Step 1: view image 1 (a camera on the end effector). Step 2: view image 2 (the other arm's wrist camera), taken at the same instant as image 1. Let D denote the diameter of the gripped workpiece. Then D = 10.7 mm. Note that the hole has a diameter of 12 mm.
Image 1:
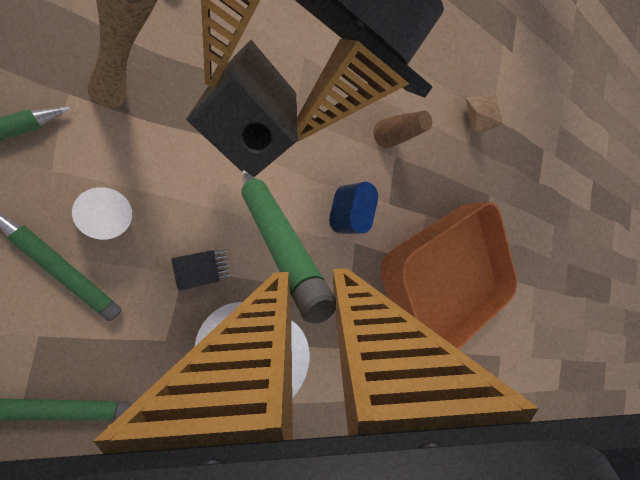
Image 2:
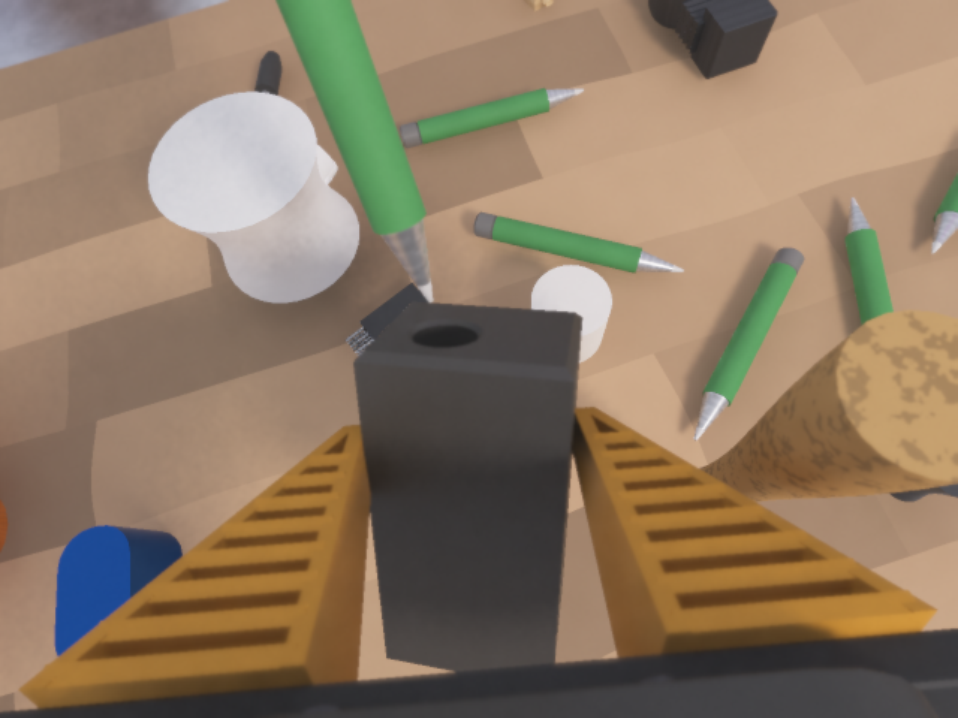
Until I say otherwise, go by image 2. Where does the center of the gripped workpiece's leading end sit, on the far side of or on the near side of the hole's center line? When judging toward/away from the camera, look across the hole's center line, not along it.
Far side

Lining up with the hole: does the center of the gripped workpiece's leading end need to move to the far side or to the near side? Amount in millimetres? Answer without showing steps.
17 mm to the near side

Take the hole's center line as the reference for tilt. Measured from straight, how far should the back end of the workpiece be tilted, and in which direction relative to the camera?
10°, away from the camera
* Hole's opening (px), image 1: x=256, y=137
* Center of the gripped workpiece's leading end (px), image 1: x=243, y=171
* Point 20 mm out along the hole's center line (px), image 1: x=252, y=157
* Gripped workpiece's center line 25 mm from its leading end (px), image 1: x=258, y=198
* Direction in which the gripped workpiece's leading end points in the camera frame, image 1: [-0.39, -0.56, 0.73]
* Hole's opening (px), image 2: x=444, y=332
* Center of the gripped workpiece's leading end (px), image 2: x=430, y=301
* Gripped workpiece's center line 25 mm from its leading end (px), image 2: x=386, y=187
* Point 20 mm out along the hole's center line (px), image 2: x=441, y=221
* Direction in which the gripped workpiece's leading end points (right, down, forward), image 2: [0.27, 0.77, 0.58]
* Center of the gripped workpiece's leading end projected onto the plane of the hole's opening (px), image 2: x=430, y=302
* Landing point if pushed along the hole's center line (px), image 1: x=243, y=171
